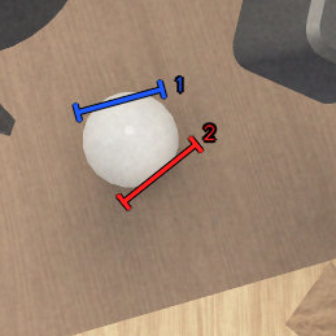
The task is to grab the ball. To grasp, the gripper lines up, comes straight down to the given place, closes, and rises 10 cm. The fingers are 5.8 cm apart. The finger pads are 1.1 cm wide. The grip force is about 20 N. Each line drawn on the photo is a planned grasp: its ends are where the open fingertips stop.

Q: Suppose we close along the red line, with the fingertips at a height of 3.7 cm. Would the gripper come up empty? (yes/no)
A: yes
